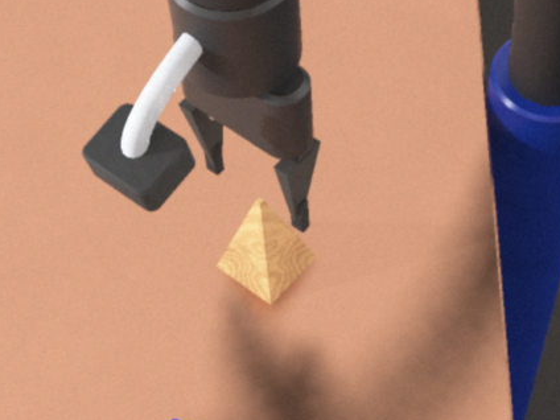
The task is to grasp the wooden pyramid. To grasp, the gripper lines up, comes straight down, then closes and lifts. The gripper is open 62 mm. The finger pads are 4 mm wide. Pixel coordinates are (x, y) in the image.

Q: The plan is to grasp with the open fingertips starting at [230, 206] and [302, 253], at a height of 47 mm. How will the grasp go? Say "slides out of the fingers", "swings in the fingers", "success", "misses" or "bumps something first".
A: success
